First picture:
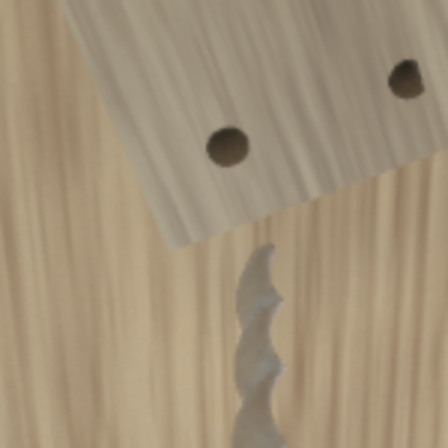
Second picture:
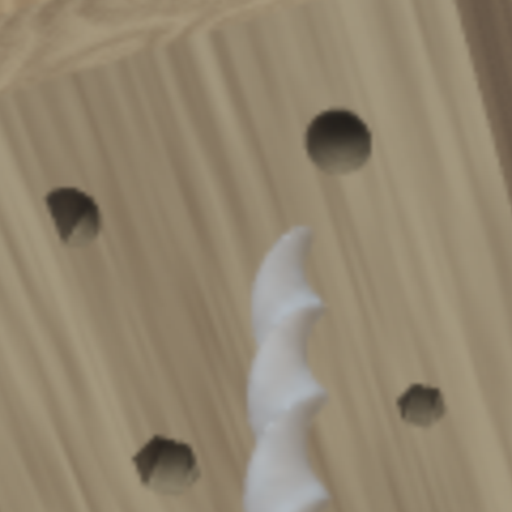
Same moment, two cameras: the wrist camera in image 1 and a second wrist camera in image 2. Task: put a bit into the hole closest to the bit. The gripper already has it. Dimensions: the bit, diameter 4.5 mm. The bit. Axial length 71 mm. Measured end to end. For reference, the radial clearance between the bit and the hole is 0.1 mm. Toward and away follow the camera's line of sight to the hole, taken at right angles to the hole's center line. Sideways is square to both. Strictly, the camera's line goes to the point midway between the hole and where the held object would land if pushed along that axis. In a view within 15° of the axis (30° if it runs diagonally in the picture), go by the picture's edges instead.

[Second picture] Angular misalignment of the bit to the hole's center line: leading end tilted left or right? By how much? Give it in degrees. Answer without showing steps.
9° left

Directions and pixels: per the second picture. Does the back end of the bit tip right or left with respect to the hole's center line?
Right
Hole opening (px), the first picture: [228, 147]
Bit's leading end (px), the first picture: [259, 260]
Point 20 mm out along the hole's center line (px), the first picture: [255, 239]
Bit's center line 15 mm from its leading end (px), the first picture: [259, 342]
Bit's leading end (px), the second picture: [288, 254]
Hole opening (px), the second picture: [338, 142]
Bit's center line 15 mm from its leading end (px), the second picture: [288, 364]
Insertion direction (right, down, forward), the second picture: [0.16, -0.59, 0.79]
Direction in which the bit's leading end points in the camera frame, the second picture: [0.01, -0.62, 0.78]
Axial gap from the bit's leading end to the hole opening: 22.8 mm
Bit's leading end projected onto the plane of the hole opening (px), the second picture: [338, 132]
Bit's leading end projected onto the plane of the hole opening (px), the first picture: [228, 152]
